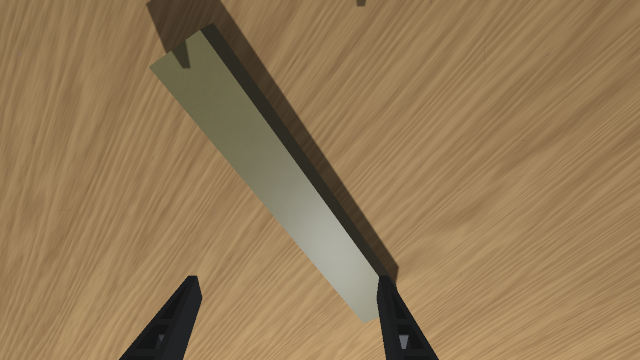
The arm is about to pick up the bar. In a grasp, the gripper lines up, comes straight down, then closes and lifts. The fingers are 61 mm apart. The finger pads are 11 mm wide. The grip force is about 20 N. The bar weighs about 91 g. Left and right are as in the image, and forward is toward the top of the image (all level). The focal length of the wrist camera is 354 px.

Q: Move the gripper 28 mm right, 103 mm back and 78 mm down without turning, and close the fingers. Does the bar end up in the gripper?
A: No.

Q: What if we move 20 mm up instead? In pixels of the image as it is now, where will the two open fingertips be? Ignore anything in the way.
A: [180, 339] and [387, 339]

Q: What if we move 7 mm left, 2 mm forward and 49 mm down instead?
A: [214, 201] and [347, 202]

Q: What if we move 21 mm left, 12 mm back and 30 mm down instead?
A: [175, 252] and [316, 252]

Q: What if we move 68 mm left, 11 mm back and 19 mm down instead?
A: [48, 270] and [200, 270]

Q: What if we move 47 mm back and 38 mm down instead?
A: [237, 294] and [359, 294]

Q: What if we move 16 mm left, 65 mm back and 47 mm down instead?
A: [215, 302] and [326, 302]

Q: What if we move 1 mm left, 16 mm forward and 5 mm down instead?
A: [193, 241] and [377, 241]
